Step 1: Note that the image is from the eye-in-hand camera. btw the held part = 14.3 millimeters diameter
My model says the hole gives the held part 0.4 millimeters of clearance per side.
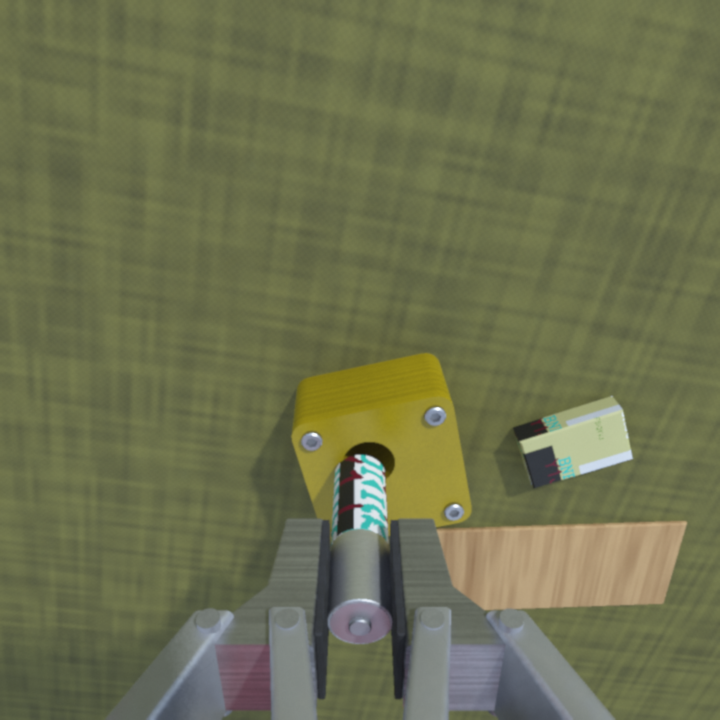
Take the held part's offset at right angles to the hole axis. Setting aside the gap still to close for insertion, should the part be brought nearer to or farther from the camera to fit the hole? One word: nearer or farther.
nearer
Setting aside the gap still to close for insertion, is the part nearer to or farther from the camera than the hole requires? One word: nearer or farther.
farther
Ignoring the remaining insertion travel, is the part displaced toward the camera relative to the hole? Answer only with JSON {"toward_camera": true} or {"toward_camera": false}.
{"toward_camera": false}
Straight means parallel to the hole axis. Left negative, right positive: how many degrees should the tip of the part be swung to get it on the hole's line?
-2.0°
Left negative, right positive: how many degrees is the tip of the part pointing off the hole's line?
2.0°
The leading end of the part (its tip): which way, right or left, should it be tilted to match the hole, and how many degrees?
Left, 2.0°
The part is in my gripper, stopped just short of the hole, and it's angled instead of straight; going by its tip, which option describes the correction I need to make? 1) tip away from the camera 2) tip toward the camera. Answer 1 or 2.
1
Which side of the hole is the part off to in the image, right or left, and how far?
Left, 3 mm
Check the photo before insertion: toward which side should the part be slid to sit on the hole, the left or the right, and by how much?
The right, 3 mm
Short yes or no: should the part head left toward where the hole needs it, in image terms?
No
